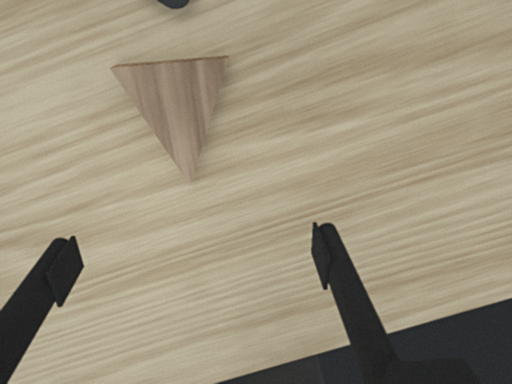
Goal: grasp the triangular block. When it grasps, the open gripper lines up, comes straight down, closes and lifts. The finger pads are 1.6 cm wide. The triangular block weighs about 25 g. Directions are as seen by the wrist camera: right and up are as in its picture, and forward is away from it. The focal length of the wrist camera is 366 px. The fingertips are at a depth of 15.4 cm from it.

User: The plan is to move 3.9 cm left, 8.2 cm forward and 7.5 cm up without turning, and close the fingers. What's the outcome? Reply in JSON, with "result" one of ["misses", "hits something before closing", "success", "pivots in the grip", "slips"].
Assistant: {"result": "success"}
